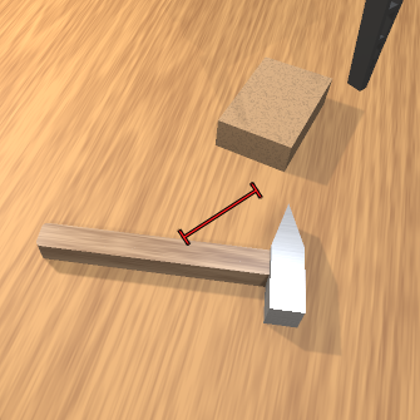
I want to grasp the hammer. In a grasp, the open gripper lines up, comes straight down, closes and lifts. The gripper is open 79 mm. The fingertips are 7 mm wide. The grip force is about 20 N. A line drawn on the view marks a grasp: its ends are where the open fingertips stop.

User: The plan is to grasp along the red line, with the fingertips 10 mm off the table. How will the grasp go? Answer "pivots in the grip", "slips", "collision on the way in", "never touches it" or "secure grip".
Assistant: never touches it
